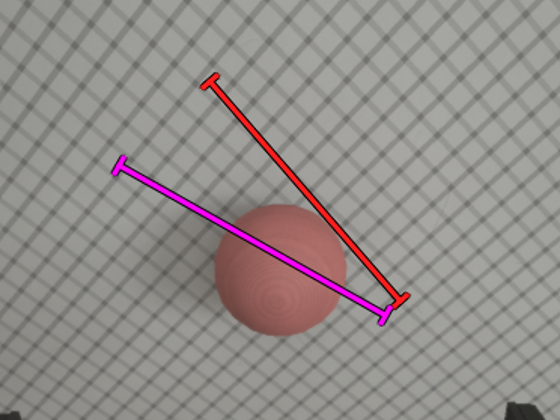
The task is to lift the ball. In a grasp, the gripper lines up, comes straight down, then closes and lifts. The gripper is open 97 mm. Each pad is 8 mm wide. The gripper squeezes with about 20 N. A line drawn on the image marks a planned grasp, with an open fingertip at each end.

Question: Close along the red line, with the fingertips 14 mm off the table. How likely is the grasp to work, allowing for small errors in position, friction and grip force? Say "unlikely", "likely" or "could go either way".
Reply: unlikely
